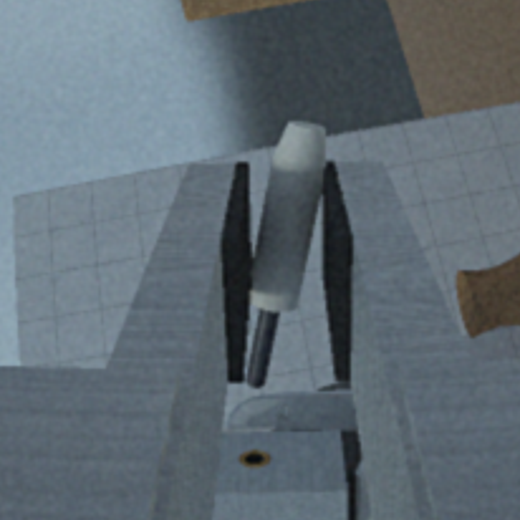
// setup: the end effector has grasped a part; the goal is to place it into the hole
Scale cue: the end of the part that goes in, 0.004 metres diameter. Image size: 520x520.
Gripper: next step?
Swing the part's rear end 12° left, pivoting on its tip. Move the part 0.1 cm left and 0.1 cm away from the camera. Then push it straight in.
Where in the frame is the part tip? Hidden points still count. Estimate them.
[254, 384]
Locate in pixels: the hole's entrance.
[254, 458]
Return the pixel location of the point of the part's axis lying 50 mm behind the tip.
[305, 133]
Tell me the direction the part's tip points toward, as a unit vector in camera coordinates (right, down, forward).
[-0.19, 0.95, 0.24]
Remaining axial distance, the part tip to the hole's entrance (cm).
1.8 cm
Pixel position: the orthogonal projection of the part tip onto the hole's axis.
[251, 383]
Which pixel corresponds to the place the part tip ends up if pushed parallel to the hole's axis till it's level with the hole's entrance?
[258, 461]
